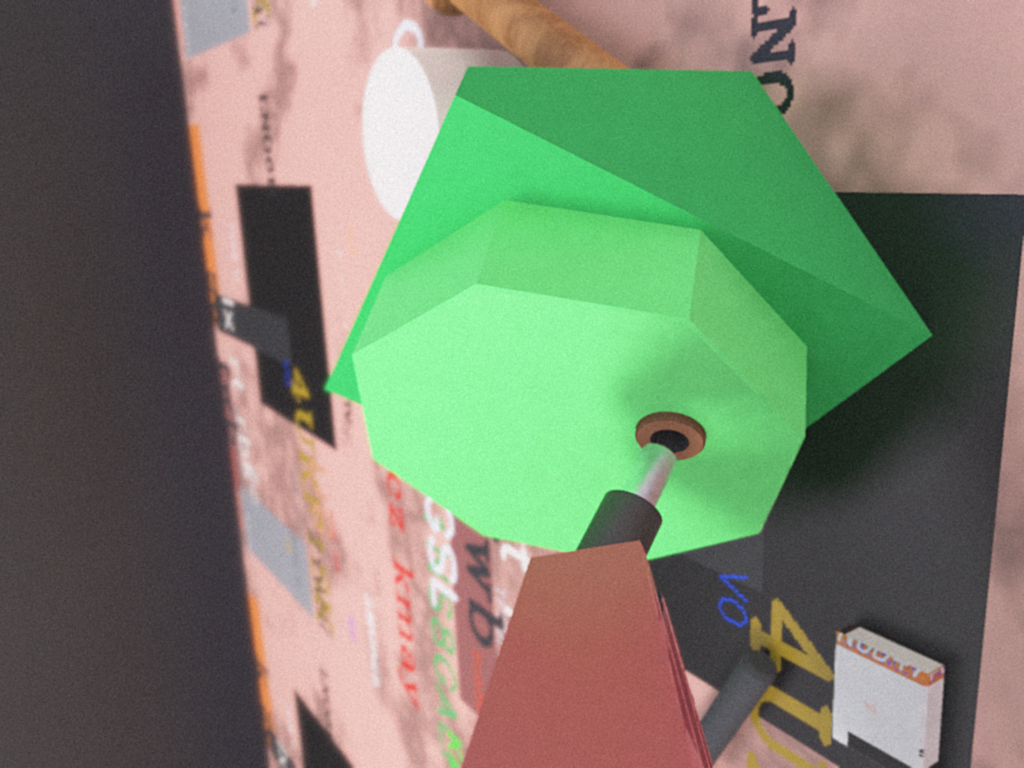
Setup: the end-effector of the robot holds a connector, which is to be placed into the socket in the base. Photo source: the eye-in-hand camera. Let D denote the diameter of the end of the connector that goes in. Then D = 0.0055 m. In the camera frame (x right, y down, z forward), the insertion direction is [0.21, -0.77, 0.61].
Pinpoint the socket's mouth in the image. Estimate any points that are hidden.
[669, 441]

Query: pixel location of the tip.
[661, 451]

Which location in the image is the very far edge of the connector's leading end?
[660, 458]

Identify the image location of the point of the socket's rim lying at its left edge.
[649, 438]

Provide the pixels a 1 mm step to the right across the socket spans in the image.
6.8

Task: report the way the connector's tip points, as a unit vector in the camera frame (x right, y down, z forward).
[0.46, -0.72, 0.52]

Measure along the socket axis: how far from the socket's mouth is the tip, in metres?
0.002 m

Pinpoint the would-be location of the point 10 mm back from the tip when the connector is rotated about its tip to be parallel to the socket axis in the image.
[653, 508]

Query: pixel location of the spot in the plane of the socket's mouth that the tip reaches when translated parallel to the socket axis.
[663, 441]

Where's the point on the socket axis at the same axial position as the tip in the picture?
[668, 451]

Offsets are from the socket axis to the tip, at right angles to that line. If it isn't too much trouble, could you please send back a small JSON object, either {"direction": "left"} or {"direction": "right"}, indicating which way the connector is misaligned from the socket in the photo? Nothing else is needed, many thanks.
{"direction": "left"}

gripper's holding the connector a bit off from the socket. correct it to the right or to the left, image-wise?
to the right

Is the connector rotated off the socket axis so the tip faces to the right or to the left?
right

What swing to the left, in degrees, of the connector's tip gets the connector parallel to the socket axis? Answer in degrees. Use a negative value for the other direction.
15

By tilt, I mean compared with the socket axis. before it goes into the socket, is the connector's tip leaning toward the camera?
yes

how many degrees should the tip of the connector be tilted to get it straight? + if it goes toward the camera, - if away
-2°

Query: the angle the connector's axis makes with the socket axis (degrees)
15
